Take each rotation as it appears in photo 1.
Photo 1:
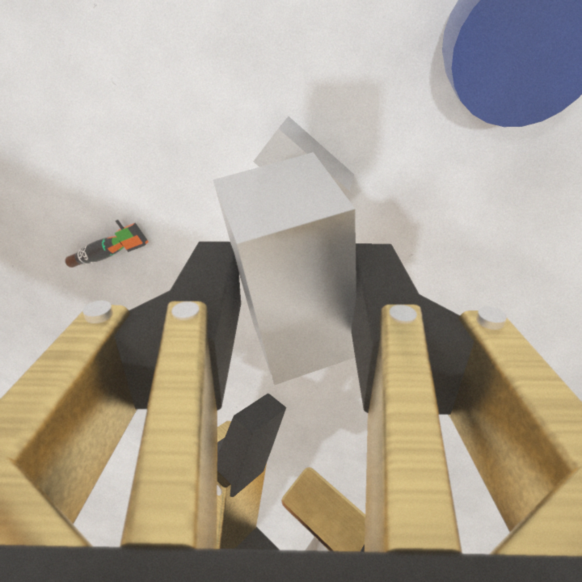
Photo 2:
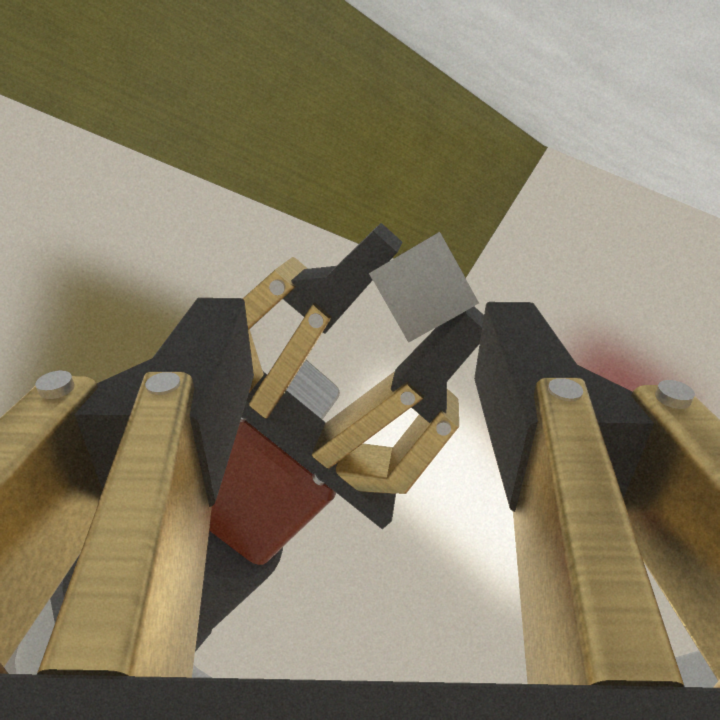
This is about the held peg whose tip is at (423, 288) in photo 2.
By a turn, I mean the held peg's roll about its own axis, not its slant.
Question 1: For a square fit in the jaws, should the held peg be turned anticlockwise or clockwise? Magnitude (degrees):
clockwise, 19°
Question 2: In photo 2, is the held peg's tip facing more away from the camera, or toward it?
toward
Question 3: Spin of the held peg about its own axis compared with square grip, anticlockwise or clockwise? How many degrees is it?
anticlockwise, 19°
